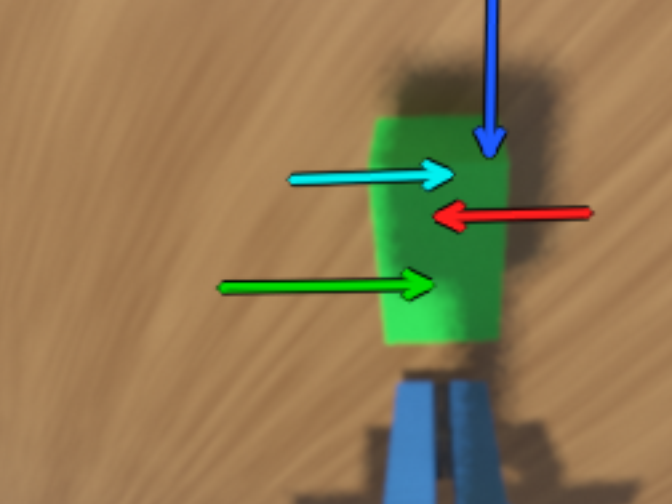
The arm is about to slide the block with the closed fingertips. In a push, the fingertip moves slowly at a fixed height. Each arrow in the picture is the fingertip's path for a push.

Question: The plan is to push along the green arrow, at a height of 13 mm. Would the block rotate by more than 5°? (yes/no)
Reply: yes
